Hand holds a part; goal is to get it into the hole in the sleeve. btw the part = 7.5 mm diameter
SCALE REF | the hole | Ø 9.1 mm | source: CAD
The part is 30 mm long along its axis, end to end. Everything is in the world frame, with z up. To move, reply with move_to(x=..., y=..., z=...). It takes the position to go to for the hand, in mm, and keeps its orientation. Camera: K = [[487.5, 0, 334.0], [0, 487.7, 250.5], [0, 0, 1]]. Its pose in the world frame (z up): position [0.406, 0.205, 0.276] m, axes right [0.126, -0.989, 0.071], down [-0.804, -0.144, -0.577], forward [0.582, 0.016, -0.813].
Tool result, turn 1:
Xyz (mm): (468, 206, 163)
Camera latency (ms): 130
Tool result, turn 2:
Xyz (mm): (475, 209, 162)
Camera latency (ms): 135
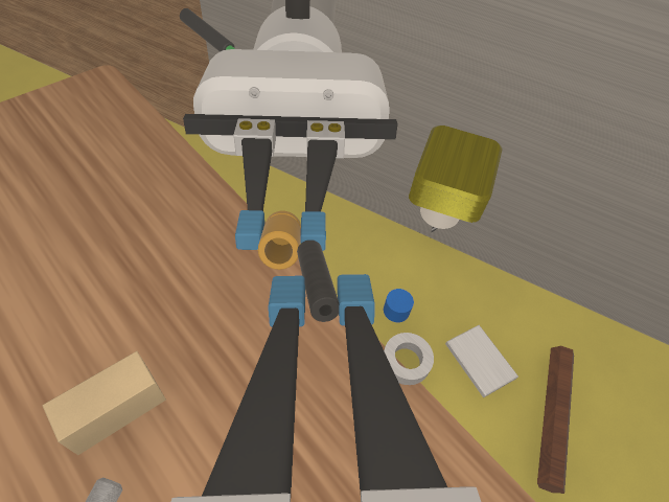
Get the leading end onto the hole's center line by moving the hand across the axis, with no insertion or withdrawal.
move_to(x=471, y=219, z=158)
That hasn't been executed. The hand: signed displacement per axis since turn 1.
(7, 3, -1)
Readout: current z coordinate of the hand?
162
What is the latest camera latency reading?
135 ms
